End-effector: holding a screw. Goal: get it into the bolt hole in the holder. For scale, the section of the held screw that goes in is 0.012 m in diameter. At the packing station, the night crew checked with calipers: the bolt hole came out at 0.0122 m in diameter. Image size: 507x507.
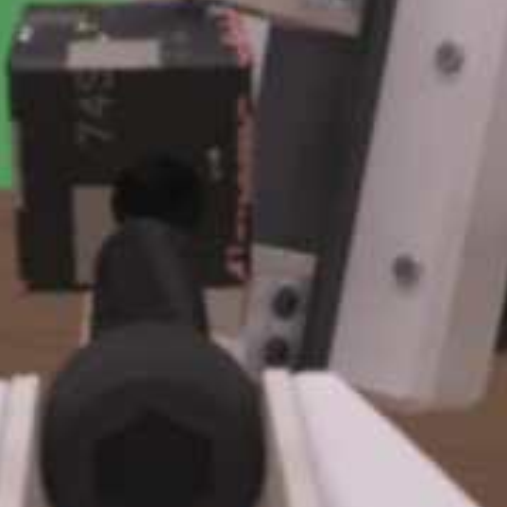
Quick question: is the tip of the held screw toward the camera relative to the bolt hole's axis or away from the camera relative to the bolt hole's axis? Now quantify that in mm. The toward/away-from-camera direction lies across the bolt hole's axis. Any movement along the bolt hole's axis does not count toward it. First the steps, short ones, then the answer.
Tip at (147, 269), bolt hole at (159, 203)
Gap along the axis ≈ 27.5 mm
Pushed straight in, it lands at (144, 195)
Its miss has a component of 8.9 px toward the camera
Scale that way ≈ 7.62 px/mm
Offset = 8.9 / 7.62 = 1.2 mm
Final answer: 1.2 mm toward
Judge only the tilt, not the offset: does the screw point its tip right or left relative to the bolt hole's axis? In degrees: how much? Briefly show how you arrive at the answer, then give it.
Tip at (147, 269)
30 mm back along its center line: (150, 378)
If it were straight, that would be at (151, 380)
The difference has a component of 0.4 px left
At about 10.94 px/mm, that's 0.4 / 10.94 = 0.0 mm
Its tail end leans asin(0.0 / 30) = 0° that way
Final answer: 0 degrees
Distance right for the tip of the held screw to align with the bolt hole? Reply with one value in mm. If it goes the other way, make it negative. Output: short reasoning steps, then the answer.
Tip at (147, 269), bolt hole at (159, 203)
Gap along the axis ≈ 27.5 mm
Pushed straight in, it lands at (144, 195)
Its miss has a component of 14.3 px left
Scale that way ≈ 7.93 px/mm
Offset = 14.3 / 7.93 = 1.8 mm
Final answer: 1.8
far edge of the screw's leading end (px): (149, 318)
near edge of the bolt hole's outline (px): (156, 156)
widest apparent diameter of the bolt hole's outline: 96 px
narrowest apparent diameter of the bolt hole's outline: 92 px
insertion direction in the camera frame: [-0.03, -0.40, 0.92]
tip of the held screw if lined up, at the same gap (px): (163, 278)
